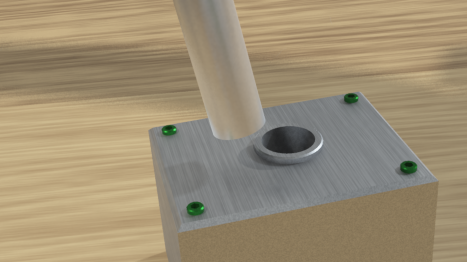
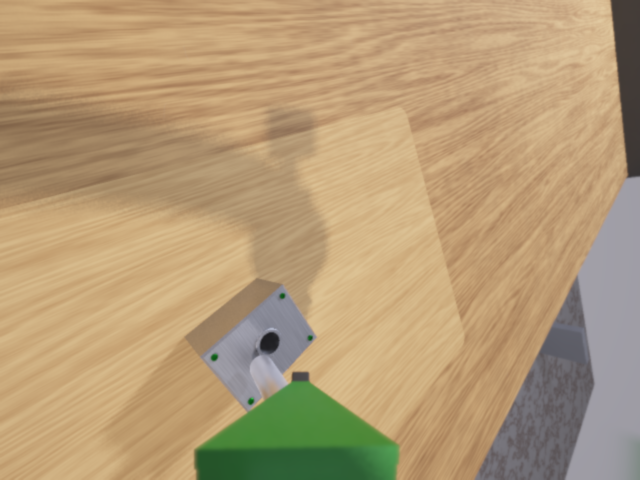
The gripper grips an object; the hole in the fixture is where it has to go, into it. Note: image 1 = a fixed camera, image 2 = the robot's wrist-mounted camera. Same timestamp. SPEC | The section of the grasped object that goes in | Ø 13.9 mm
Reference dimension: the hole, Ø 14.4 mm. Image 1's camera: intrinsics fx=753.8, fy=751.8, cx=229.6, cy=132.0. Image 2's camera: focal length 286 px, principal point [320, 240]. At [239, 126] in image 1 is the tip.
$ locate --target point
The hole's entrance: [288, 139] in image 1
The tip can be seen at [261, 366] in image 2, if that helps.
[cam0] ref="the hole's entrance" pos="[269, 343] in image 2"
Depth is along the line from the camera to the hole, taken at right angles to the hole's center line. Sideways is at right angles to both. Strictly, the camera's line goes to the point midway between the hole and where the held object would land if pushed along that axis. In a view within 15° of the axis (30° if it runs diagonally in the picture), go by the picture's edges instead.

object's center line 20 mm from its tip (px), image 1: [218, 55]
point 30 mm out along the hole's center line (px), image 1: [284, 35]
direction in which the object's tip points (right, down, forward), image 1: [0.25, 0.87, 0.42]
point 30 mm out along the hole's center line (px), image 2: [293, 357]
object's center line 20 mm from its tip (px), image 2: [269, 381]
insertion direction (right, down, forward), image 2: [-0.59, 0.01, 0.81]
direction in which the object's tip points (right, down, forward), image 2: [-0.42, 0.01, 0.91]
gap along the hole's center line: 8.2 mm
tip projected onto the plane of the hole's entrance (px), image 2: [255, 362]
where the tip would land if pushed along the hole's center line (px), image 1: [241, 153]
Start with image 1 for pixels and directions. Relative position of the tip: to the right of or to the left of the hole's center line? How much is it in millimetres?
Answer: 12.6 mm left
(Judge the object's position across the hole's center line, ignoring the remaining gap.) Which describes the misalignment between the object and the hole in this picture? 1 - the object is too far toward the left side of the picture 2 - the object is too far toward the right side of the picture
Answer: 1
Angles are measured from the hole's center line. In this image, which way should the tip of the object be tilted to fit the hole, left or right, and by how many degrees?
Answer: Left, 11 degrees
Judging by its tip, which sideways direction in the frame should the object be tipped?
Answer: Left
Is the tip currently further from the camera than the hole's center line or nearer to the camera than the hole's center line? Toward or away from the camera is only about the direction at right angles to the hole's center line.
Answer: nearer
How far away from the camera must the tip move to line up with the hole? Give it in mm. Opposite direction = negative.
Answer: 5.9
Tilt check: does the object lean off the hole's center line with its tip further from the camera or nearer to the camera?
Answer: nearer
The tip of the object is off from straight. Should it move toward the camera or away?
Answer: away
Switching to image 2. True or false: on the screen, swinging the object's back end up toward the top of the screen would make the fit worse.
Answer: False
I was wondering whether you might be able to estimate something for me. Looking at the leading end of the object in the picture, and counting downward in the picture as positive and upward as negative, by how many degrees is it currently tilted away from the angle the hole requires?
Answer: -7°
